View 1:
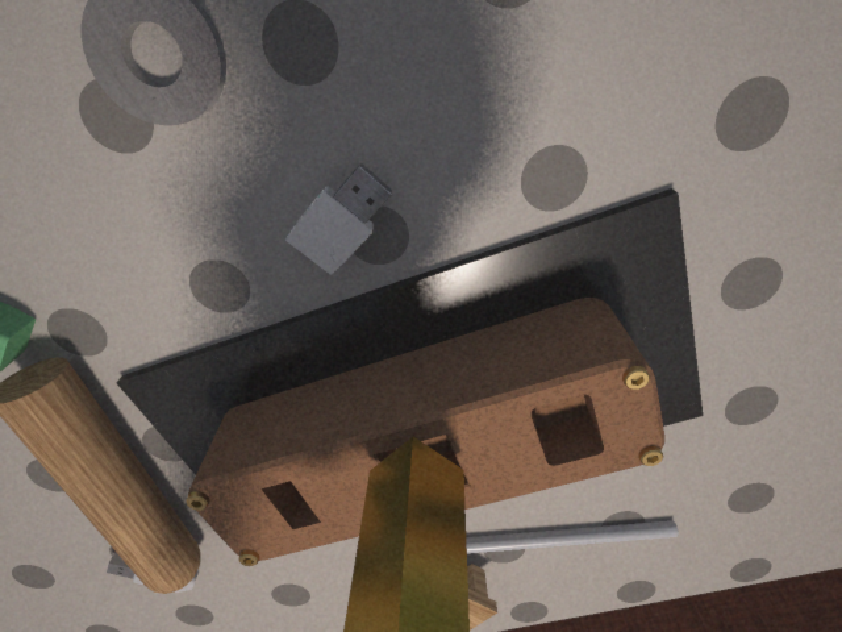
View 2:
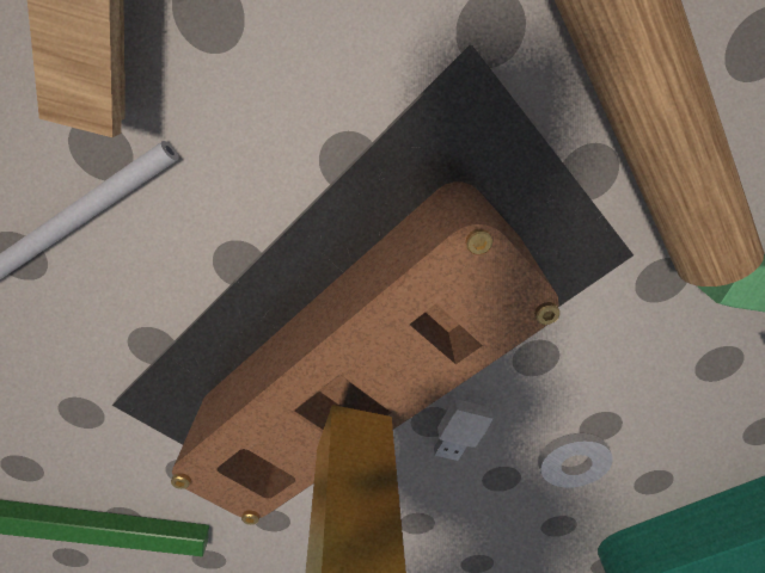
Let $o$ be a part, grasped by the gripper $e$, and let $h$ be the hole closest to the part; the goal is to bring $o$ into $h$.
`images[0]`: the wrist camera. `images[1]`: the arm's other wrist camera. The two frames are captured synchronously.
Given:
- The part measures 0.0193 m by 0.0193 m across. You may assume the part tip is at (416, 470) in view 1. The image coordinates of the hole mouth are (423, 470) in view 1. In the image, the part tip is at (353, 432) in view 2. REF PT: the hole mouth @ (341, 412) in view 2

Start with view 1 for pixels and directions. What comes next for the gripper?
Tilt the part's back end 3° right, pivoting on its tip. Roll it 28° clockwise, as seen from its back end. Shift the part 2.0 mm right and 5.4 mm to the far side. Then slide it straight in.
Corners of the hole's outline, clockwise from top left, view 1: (375, 455), (445, 436), (468, 485), (402, 502)
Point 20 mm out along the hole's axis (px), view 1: (424, 528)
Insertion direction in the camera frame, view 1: [-0.01, -0.51, 0.86]
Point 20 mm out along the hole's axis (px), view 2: (337, 464)
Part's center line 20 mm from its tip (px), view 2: (353, 486)
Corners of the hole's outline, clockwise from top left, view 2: (293, 412), (340, 376), (389, 412), (343, 444)
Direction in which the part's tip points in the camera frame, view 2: [-0.05, -0.48, 0.88]
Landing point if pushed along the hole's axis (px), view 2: (354, 421)
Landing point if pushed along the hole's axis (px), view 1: (416, 458)

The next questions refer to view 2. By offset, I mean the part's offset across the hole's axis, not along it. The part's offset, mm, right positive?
4.4 mm
